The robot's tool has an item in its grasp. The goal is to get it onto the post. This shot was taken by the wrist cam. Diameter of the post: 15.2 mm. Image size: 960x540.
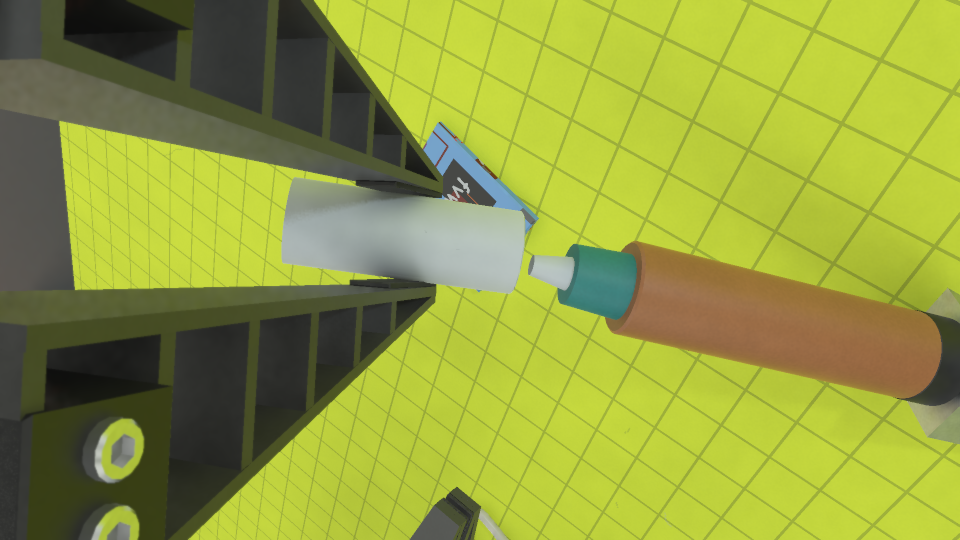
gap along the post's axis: 3 mm
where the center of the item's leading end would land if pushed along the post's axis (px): (528, 255)
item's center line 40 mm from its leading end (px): (336, 226)
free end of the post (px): (531, 265)

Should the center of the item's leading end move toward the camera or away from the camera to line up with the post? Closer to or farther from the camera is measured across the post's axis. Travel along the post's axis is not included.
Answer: toward

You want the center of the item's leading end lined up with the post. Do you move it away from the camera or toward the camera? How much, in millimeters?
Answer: toward, 5 mm
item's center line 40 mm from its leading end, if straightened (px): (339, 210)
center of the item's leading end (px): (515, 252)
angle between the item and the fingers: 64°
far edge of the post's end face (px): (529, 264)

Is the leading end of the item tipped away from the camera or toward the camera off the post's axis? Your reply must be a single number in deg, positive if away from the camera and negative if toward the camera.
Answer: -1

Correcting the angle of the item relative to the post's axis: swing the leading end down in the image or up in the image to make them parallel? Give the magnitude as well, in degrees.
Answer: down, 5°

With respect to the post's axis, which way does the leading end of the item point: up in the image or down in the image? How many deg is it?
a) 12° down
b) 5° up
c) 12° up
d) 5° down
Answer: b
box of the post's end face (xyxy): [527, 254, 534, 275]
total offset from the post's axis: 5 mm
